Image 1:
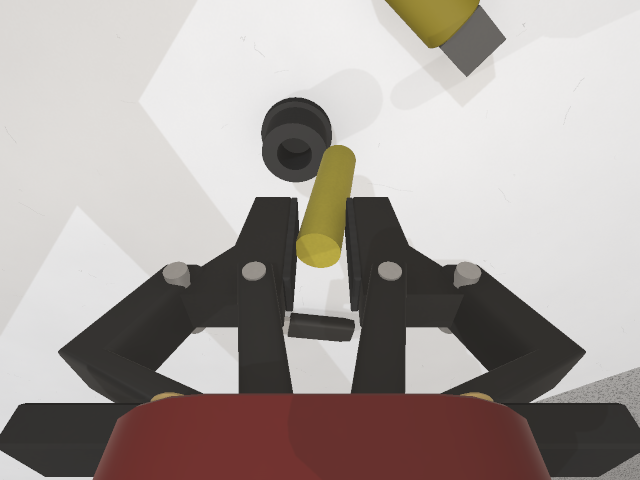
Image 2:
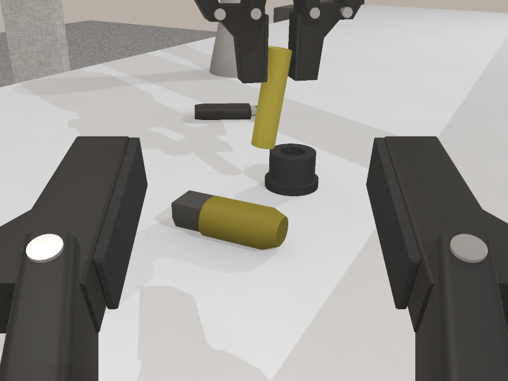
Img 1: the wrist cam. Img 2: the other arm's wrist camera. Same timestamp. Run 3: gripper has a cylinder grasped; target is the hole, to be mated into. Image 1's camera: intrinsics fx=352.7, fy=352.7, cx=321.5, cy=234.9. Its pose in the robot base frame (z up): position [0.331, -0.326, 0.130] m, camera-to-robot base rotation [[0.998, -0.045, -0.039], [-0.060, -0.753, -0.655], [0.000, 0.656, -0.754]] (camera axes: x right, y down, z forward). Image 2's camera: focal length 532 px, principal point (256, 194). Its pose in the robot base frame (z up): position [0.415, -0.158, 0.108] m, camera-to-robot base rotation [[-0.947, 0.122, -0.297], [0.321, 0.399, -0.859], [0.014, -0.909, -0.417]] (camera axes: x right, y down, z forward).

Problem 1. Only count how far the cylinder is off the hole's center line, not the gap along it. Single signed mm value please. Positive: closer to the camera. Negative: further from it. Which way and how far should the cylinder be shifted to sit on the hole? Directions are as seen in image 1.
-0.7

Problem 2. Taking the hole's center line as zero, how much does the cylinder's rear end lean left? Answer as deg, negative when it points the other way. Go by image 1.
+9
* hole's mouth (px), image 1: (294, 154)
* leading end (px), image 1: (339, 160)
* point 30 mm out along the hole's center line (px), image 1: (288, 205)
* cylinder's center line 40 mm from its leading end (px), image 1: (321, 236)
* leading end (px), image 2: (262, 145)
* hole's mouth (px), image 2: (292, 151)
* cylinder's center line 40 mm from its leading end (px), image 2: (277, 61)
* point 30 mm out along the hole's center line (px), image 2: (295, 90)
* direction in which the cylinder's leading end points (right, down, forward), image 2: [-0.16, 0.91, 0.38]
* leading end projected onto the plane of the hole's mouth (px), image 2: (262, 153)
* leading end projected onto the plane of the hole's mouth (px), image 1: (338, 154)

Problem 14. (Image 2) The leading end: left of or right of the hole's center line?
left

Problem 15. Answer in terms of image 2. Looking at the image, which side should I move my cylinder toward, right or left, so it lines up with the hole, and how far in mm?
Right, 14.6 mm
